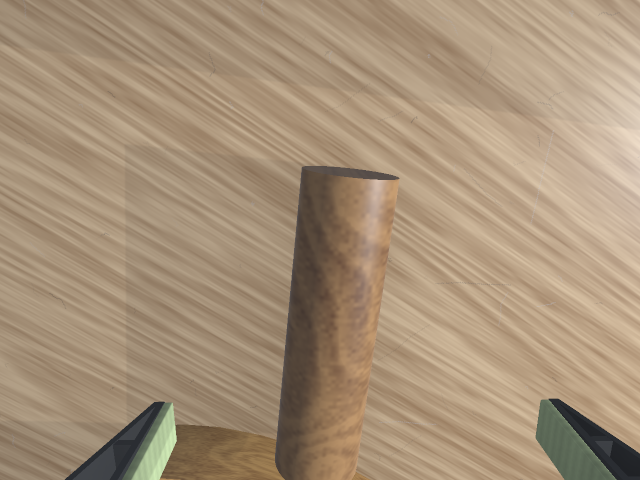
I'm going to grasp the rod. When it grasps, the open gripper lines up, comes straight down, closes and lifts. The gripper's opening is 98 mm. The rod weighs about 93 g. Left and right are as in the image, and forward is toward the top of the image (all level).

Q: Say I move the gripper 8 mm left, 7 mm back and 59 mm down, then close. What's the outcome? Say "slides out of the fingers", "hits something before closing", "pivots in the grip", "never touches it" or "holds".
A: slides out of the fingers

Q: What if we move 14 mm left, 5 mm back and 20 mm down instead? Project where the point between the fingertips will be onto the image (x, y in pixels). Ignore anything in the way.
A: (305, 393)

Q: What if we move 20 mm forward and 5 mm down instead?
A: (356, 344)

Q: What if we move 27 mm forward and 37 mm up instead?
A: (378, 427)

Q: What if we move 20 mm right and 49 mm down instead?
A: (397, 335)

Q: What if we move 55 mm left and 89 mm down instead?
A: (221, 296)

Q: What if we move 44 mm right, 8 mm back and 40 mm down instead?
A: (467, 366)

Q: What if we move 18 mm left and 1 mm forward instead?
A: (289, 417)
